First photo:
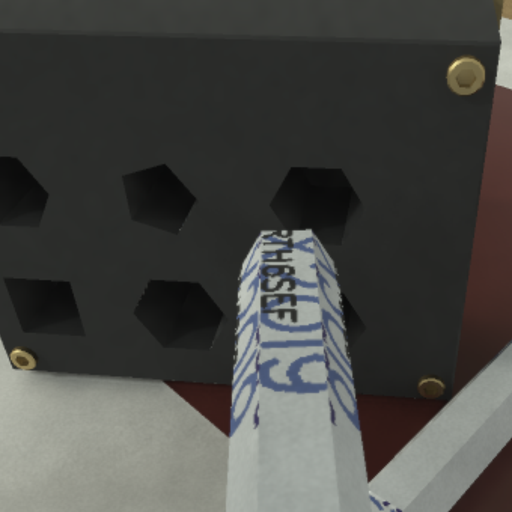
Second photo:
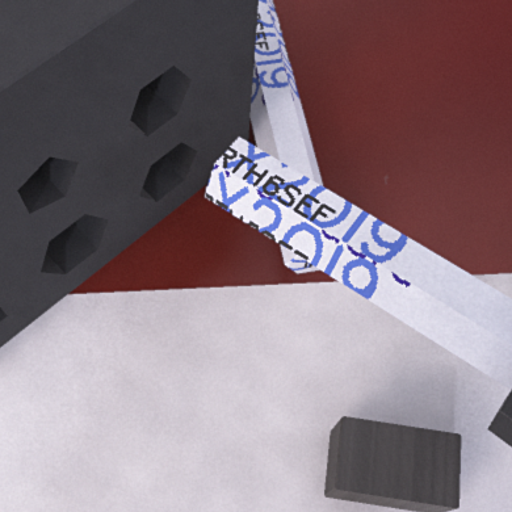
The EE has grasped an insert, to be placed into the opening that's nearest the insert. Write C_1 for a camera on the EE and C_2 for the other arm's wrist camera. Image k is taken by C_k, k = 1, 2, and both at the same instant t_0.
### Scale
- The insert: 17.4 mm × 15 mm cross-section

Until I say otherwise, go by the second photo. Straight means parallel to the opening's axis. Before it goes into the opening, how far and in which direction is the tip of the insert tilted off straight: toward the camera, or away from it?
3° toward the camera

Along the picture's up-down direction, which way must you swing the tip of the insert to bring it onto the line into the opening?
Upward

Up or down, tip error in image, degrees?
Down 10°

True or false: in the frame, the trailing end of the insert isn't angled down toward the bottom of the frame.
True

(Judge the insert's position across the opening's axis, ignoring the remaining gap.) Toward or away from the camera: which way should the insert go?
Away from the camera
